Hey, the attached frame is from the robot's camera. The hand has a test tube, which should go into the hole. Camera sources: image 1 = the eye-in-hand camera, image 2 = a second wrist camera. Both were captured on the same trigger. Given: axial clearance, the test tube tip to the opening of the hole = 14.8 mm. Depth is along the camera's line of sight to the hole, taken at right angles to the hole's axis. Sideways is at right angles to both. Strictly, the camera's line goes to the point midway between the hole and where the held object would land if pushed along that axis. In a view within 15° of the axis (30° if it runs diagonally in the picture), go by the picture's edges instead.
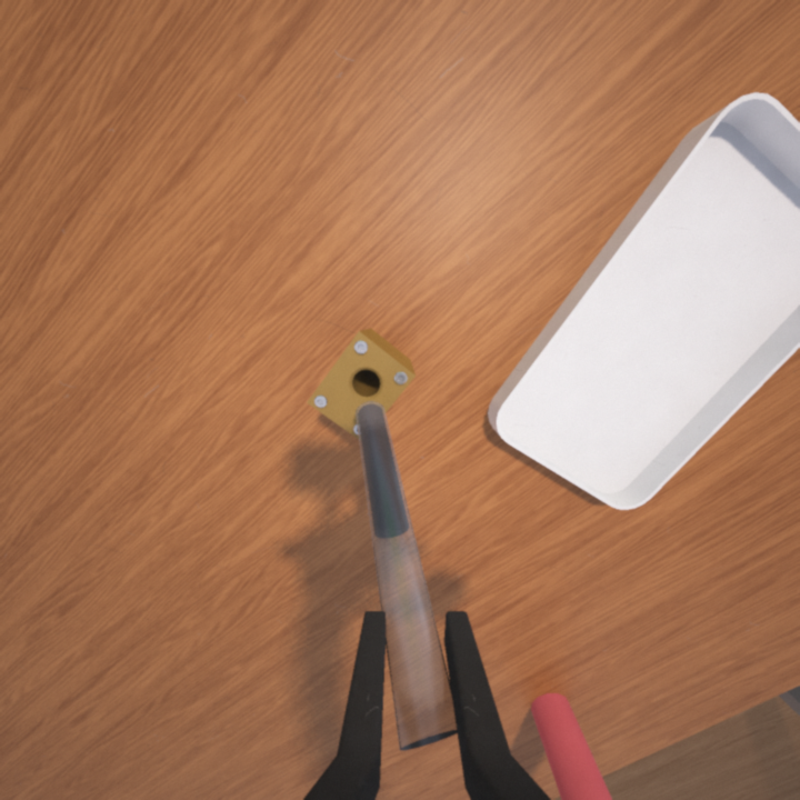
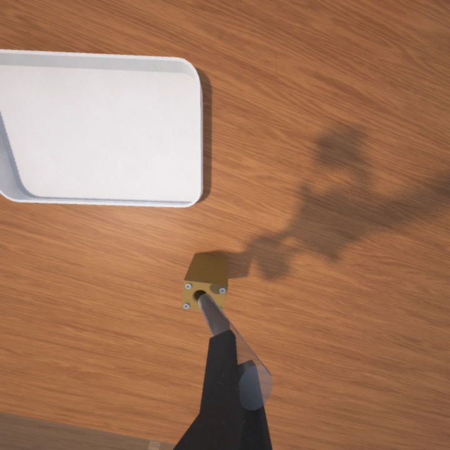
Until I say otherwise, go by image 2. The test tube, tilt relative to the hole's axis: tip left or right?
left
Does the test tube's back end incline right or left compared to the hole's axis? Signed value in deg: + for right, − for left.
12
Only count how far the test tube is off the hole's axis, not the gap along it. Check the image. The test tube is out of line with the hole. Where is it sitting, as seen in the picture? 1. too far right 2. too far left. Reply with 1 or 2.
1
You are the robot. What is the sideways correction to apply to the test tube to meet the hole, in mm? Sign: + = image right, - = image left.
-5.3 mm
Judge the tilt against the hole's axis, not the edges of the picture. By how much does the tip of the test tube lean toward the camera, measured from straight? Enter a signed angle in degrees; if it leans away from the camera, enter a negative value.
-27°
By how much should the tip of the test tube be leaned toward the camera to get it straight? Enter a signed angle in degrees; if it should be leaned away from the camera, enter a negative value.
27°
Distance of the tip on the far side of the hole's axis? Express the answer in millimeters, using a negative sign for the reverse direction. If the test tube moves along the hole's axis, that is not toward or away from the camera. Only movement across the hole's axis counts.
-8.8
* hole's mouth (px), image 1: x=366, y=384
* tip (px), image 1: x=369, y=410
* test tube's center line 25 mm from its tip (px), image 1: x=377, y=453
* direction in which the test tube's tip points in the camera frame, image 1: [-0.21, -0.67, 0.72]
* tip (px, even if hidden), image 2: x=205, y=300
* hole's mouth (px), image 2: x=200, y=296
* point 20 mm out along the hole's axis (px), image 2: x=197, y=311
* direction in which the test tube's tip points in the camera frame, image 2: [-0.30, 0.15, 0.94]
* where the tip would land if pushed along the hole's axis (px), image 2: x=206, y=290
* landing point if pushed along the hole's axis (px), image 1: x=372, y=402
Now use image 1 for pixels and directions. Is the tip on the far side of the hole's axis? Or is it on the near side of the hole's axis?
far side
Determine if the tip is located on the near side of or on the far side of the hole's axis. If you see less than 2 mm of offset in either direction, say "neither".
far side
